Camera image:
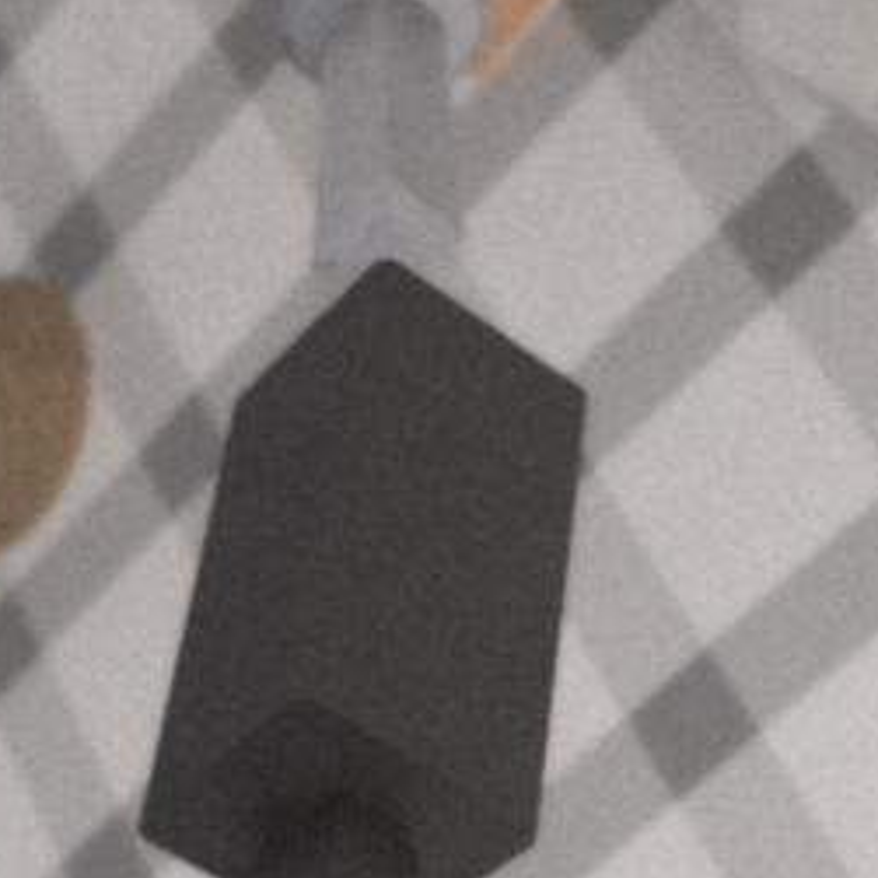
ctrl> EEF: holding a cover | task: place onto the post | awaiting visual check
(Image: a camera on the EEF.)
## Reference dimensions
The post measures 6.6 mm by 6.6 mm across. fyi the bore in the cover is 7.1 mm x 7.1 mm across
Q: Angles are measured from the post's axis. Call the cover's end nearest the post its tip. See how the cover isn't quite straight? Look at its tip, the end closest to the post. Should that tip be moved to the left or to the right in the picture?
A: Left
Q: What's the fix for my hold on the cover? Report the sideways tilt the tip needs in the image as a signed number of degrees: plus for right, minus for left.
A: -8.0°
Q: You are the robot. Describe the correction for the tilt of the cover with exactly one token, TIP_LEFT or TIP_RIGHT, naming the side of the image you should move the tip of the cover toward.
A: TIP_LEFT
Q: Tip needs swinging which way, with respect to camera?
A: Away from the camera.
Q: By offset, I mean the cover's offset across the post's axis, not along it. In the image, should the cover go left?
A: Yes
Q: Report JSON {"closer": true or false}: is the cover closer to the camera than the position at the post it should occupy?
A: {"closer": true}
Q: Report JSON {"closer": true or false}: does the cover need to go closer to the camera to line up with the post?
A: {"closer": false}
